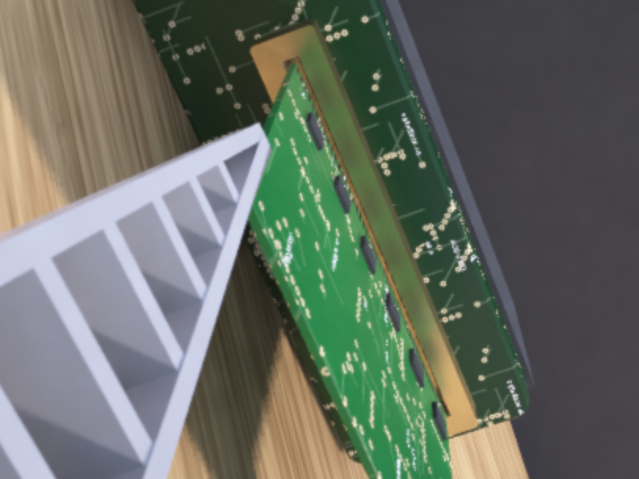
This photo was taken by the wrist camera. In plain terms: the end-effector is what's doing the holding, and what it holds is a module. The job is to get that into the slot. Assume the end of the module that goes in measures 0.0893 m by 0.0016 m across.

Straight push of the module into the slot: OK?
Yes. It's lined up and straight, so push it straight in.
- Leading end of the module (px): [372, 250]
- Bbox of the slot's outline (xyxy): [286, 62, 447, 415]
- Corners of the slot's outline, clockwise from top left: [286, 67], [299, 62], [447, 411], [435, 415]
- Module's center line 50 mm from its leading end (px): [367, 387]
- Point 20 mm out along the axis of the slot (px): [369, 296]
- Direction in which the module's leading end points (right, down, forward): [0.00, -0.31, 0.95]
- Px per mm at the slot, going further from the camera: 4.2
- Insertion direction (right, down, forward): [0.00, -0.31, 0.95]
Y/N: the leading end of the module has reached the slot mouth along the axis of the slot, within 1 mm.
Yes
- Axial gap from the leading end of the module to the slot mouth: 0 mm
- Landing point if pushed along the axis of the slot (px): [372, 250]
